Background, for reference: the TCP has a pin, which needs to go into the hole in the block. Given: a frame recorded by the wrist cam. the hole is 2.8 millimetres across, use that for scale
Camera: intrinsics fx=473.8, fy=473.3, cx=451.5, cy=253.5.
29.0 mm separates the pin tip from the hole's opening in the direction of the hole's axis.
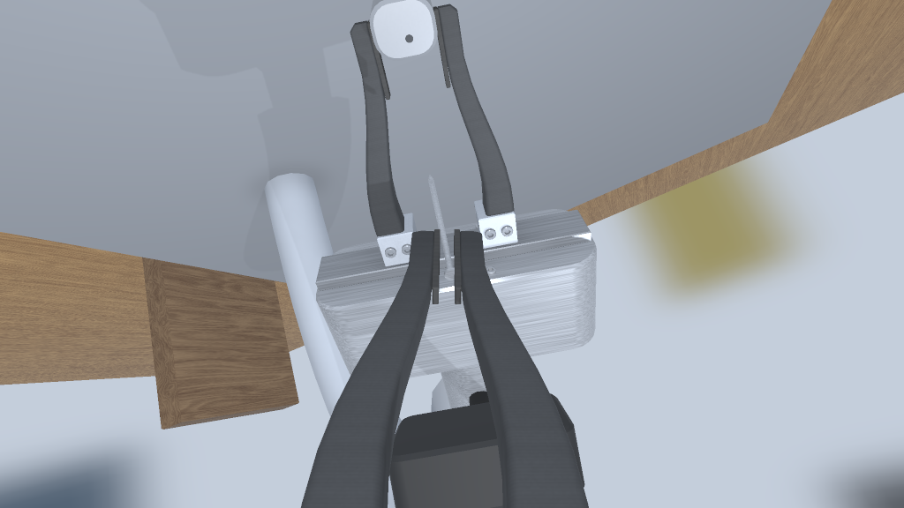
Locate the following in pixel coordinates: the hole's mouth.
(409, 38)

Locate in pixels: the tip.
(429, 174)

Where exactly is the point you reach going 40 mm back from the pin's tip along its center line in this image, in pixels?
(447, 254)

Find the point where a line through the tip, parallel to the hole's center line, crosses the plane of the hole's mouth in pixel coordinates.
(425, 138)

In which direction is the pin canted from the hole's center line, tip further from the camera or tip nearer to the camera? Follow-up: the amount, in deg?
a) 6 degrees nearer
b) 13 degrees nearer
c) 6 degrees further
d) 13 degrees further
a

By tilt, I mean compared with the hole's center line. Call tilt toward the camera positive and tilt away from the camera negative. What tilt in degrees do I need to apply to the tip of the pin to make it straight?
-6°

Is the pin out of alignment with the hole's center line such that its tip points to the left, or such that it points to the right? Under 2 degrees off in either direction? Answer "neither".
left

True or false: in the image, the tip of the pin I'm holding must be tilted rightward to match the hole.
True

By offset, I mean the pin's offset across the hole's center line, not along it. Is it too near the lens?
No
